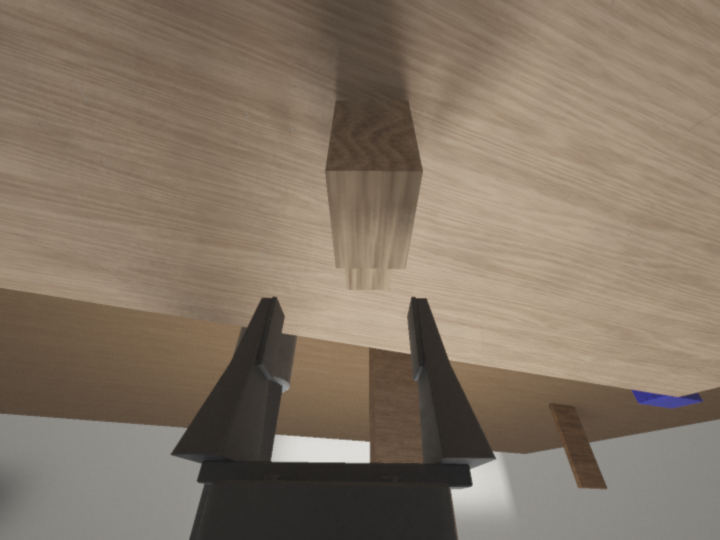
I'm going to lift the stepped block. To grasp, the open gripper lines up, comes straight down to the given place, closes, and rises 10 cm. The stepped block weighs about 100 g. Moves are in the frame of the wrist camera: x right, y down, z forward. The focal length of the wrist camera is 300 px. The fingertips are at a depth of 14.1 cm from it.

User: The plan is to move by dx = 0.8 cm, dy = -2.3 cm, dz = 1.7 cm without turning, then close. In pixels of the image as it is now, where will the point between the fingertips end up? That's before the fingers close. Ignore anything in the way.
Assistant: (361, 259)

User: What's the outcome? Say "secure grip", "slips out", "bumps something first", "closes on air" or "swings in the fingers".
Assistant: secure grip
